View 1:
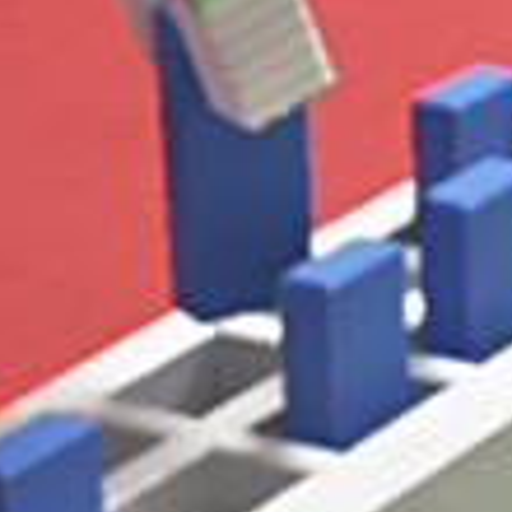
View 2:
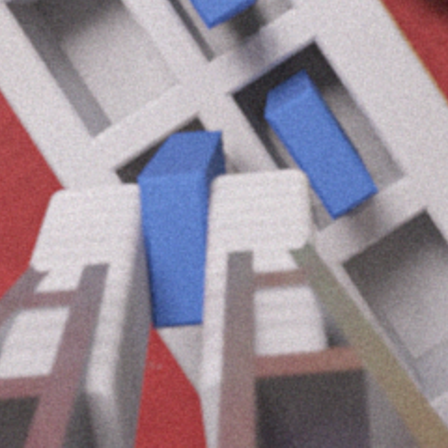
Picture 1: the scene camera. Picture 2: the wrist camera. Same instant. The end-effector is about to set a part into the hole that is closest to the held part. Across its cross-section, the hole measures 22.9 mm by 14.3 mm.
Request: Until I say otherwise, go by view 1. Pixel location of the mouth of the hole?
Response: [207, 370]
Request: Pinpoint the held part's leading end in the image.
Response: [244, 307]
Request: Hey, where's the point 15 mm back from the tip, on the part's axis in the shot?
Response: [237, 184]
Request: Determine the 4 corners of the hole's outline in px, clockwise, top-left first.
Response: [97, 393], [215, 326], [313, 349], [198, 417]
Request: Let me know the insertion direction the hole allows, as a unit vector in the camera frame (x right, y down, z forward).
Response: [0.02, 0.88, 0.47]
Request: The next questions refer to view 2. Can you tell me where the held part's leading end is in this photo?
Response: [203, 188]
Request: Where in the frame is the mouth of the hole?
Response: [200, 212]
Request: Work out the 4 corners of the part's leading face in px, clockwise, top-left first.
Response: [177, 138], [218, 134], [228, 239], [188, 242]
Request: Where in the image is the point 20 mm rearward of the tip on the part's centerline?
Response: [190, 219]
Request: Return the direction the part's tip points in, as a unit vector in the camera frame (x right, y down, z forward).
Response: [0.03, 0.00, 1.00]
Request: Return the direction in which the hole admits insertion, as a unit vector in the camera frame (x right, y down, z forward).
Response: [0.03, 0.00, 1.00]
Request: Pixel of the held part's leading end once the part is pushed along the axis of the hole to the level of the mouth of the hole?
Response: [206, 179]
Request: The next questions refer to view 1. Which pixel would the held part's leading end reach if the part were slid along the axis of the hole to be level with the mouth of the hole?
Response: [247, 366]
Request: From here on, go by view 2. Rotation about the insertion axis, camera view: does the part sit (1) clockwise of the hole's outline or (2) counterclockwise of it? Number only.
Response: 1
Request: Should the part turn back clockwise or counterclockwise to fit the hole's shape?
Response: counterclockwise
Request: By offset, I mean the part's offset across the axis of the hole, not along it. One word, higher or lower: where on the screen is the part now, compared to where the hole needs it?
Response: higher
